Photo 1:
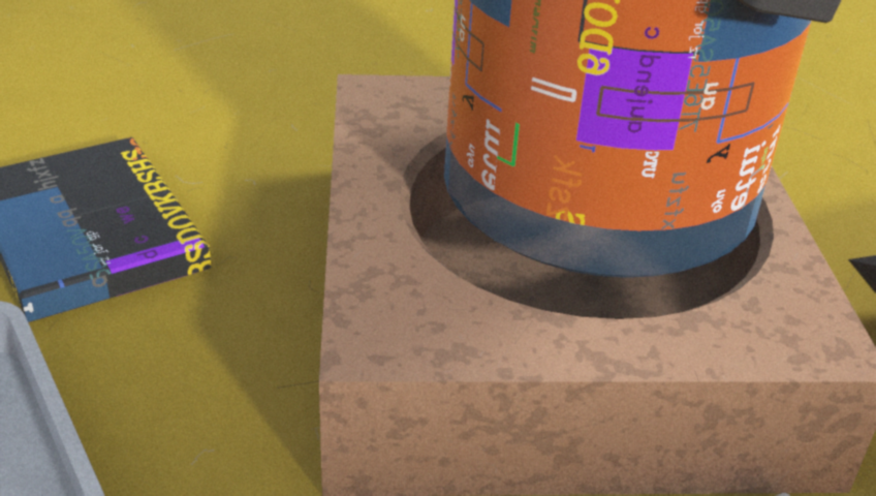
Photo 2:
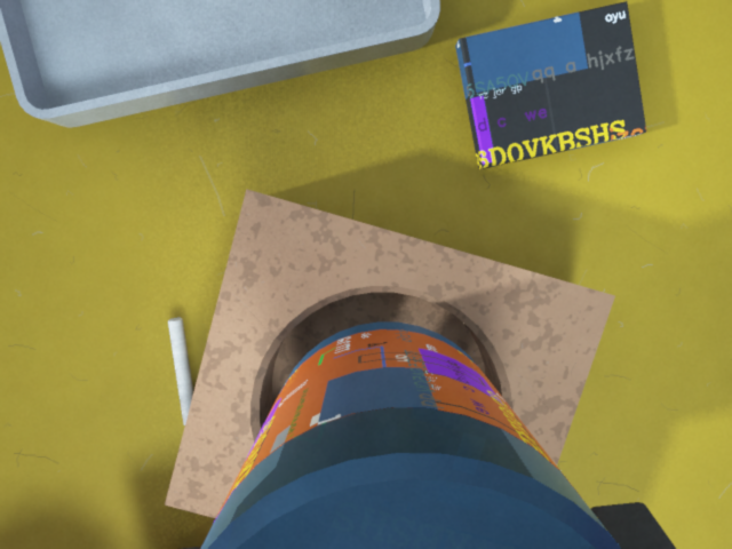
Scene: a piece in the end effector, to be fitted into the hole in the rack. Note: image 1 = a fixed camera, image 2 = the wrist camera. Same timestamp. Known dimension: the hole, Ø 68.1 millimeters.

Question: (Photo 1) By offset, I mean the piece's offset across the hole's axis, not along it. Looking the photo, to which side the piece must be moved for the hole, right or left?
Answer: Left

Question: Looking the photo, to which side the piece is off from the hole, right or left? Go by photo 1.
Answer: Right

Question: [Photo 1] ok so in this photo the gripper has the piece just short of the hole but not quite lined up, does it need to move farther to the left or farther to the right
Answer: farther to the left

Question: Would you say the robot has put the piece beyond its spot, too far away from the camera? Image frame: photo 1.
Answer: Yes

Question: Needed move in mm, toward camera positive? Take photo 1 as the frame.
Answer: 2.8 mm
